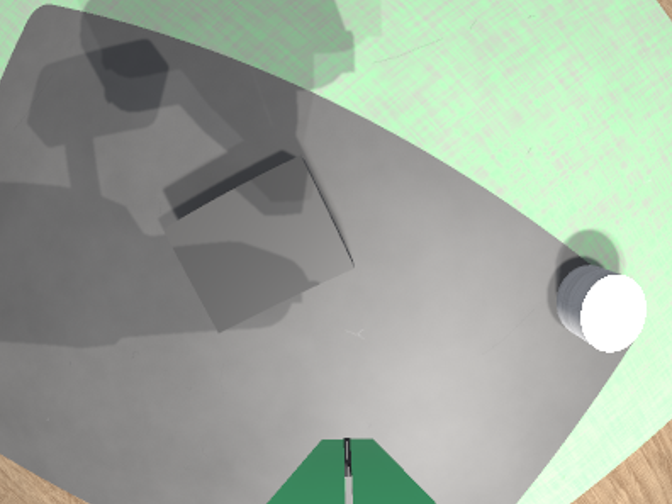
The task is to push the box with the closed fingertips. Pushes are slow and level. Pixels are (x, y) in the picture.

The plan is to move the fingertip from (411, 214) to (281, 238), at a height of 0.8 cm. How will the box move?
It slides along with almost no turn.
